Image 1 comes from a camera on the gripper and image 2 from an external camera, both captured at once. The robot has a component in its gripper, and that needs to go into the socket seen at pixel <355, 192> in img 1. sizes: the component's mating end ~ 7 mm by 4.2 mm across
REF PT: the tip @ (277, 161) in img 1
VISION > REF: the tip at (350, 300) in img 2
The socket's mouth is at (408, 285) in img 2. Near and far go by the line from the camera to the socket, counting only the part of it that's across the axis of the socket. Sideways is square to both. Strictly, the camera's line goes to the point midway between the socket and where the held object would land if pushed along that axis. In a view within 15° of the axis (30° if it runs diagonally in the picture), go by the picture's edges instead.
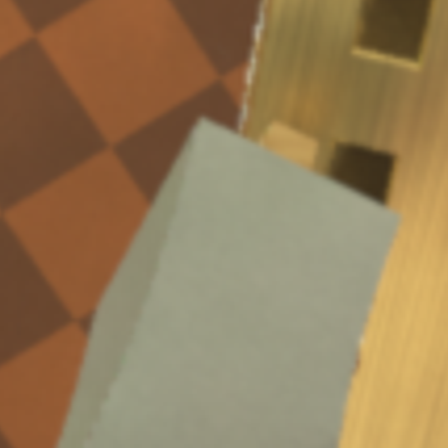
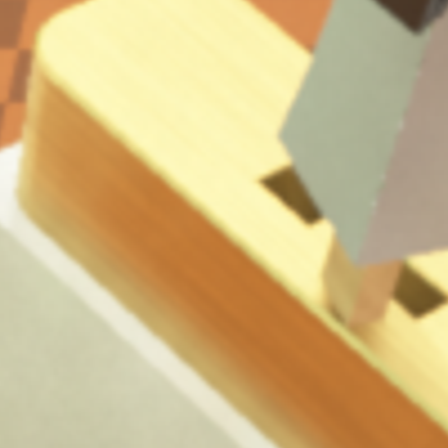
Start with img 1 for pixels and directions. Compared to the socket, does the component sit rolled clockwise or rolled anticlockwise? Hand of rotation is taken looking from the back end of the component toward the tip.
clockwise

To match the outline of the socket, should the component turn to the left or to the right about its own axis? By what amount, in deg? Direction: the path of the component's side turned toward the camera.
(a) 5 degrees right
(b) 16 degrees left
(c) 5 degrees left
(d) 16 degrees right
b

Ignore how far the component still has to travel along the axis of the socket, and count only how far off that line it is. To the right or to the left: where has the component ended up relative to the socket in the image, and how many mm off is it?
To the left, 7.0 mm

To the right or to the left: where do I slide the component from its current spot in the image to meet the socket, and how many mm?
To the right, 7.0 mm

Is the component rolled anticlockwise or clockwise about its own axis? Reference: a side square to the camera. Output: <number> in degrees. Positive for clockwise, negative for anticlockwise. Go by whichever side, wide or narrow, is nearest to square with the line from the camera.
11

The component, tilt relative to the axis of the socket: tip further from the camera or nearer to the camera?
nearer

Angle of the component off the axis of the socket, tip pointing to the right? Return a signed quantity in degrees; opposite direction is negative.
-3

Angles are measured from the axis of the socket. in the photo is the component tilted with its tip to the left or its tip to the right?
left

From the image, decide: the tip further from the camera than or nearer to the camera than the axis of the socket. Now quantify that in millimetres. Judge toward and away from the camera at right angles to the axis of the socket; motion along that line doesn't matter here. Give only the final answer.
0.4 mm nearer
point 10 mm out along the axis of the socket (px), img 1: (338, 248)
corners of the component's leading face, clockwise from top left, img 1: (273, 117), (318, 140), (281, 203), (236, 182)
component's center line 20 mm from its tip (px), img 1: (237, 295)
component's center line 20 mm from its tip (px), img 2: (396, 156)
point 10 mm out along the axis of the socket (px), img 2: (423, 213)
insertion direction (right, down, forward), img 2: [-0.15, 0.79, 0.60]
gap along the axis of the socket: 0.4 mm
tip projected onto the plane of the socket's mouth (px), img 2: (350, 303)
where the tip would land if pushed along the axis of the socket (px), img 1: (278, 159)

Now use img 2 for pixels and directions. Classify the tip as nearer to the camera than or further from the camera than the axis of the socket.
nearer

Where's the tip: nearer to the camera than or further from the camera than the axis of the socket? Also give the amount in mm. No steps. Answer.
4.5 mm nearer
